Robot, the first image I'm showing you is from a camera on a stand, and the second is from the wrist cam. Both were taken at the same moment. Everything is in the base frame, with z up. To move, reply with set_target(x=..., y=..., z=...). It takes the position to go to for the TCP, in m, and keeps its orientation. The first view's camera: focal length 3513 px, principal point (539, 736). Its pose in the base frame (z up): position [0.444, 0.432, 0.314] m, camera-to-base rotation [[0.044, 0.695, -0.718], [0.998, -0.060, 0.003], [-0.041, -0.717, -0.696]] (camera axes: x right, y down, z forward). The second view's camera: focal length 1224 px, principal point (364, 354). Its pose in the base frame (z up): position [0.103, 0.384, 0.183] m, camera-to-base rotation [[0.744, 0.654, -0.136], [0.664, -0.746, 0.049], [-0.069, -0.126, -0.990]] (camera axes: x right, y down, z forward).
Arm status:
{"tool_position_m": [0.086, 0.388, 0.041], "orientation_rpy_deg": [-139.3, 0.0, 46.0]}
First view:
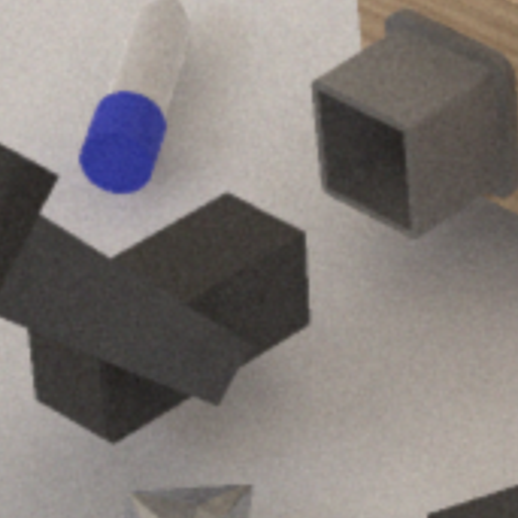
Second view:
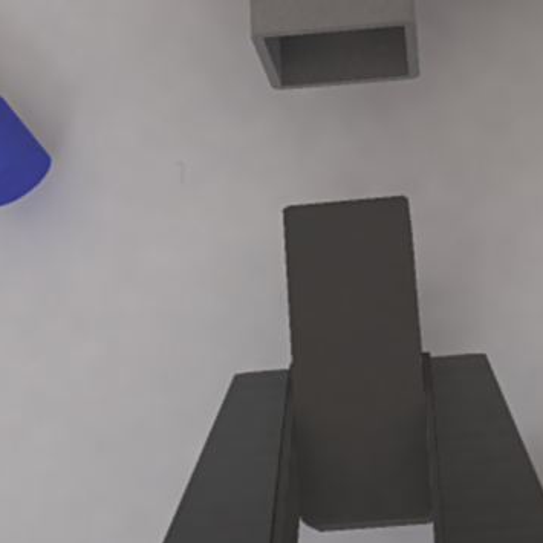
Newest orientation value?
[-139.3, 0.0, 46.0]
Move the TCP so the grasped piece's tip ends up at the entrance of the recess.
set_target(x=0.074, y=0.401, z=0.047)
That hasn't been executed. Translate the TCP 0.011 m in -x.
set_target(x=0.075, y=0.388, z=0.041)
